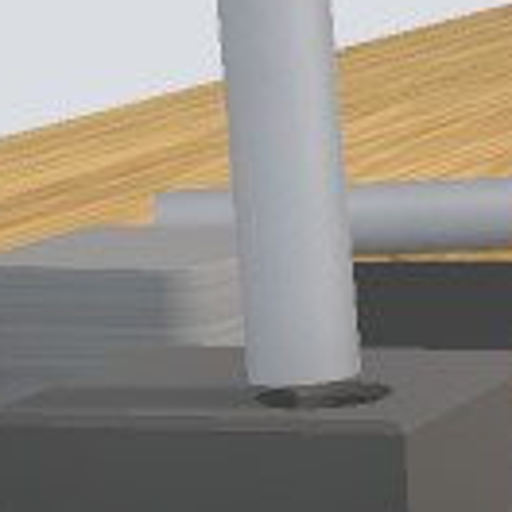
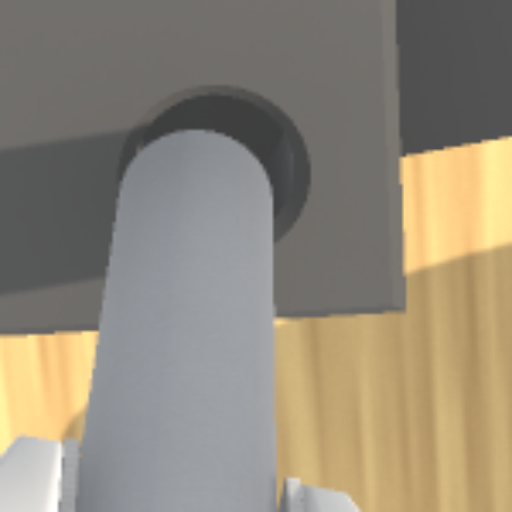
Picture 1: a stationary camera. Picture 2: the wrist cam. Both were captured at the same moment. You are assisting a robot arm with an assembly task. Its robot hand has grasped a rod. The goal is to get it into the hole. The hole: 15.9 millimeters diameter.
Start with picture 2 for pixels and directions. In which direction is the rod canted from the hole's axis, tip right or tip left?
right
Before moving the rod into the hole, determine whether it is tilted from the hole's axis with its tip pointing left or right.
right
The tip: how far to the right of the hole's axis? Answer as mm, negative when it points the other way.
-1.9
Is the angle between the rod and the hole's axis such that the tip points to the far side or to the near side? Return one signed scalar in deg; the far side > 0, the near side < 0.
0
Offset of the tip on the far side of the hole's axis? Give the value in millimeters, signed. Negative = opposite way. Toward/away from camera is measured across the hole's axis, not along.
+1.5
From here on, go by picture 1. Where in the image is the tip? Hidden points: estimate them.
(304, 375)
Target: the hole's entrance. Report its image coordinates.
(323, 395)
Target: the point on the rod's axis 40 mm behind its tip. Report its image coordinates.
(280, 82)
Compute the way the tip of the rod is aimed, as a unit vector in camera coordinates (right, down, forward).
[0.05, 0.99, 0.12]
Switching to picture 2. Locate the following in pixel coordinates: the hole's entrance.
(214, 175)
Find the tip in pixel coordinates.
(195, 201)
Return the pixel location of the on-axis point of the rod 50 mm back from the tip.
(179, 441)
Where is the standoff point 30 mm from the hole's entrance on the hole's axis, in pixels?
(219, 302)
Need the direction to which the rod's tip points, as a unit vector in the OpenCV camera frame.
[-0.01, -0.30, 0.95]
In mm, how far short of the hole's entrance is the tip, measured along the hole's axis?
3.0 mm
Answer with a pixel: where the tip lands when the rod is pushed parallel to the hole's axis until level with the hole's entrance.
(195, 190)
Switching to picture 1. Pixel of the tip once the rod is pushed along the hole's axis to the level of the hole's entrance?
(305, 397)
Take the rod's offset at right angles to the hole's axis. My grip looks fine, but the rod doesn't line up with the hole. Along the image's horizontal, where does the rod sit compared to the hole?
To the left of it.
